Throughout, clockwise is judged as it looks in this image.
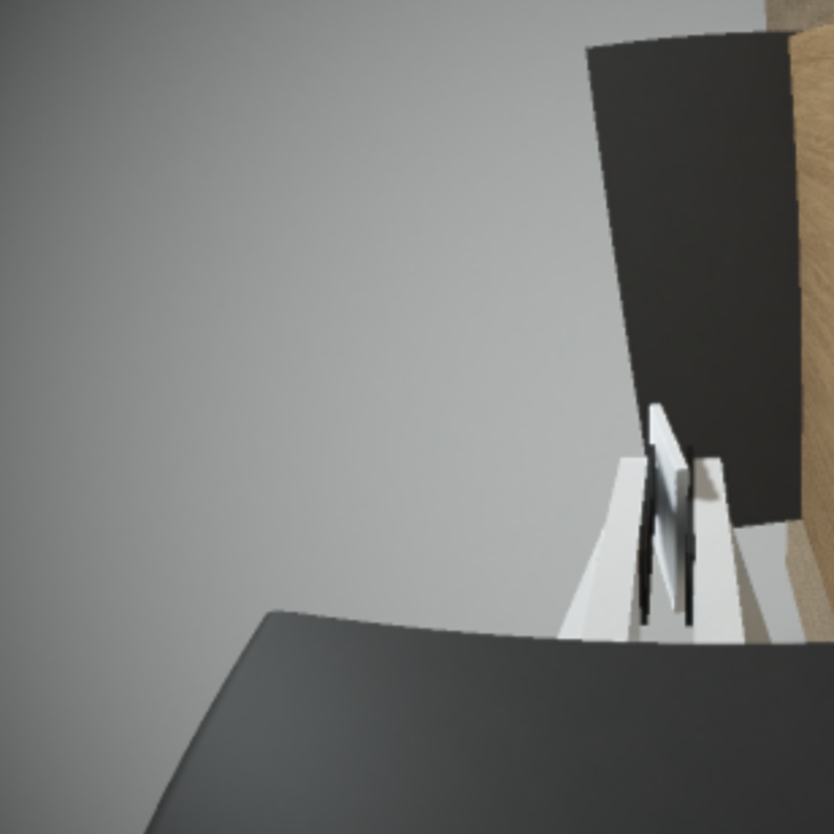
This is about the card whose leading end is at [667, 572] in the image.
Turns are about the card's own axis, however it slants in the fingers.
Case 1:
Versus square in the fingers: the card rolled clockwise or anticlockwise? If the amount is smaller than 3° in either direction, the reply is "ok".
Anticlockwise
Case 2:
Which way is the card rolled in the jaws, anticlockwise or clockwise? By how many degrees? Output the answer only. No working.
Anticlockwise, 13°
